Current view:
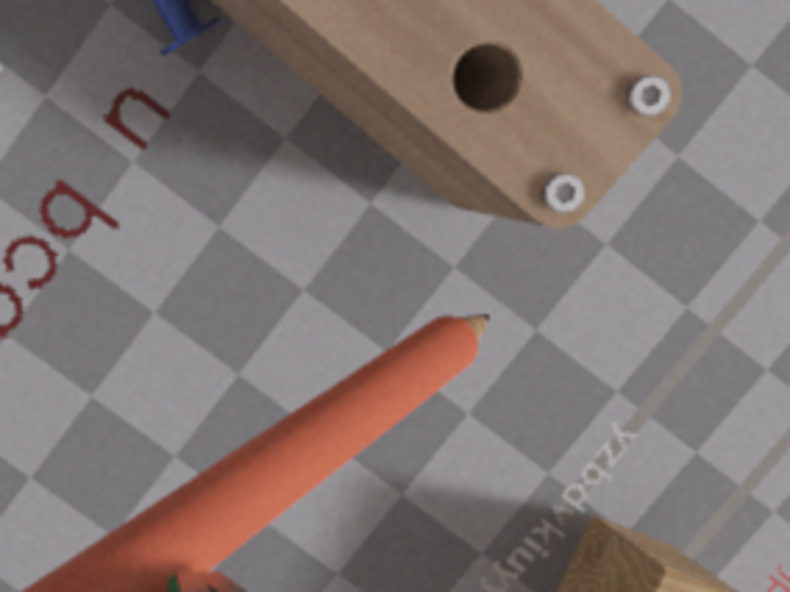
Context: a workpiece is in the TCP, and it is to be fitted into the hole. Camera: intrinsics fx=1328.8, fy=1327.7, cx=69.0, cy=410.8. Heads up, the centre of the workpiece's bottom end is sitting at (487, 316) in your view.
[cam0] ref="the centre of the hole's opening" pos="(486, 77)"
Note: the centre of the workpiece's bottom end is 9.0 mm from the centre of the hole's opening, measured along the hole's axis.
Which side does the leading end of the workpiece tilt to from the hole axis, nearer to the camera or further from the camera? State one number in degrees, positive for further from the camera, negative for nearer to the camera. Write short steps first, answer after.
Leading end at (487, 316)
50 mm back along its center line: (359, 408)
If it were straight, that would be at (618, 374)
The difference has a component of 222.1 px nearer to the camera
At about 8.47 px/mm, that's 222.1 / 8.47 = 26.2 mm
Its back end leans asin(26.2 / 50) = 32° that way, so its leading end points further from the camera
Answer: 32

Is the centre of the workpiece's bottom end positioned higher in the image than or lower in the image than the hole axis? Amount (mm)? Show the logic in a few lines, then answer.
Leading end at (487, 316), hole at (486, 77)
Gap along the axis ≈ 9.0 mm
Pushed straight in, it lands at (470, 308)
Its miss has a component of 231.4 px toward the bottom of the picture
Scale that way ≈ 6.62 px/mm
Offset = 231.4 / 6.62 = 35.0 mm
Answer: 35.0 mm lower

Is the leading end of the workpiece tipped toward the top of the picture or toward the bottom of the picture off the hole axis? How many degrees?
11° up

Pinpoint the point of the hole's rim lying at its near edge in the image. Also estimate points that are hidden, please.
(453, 72)
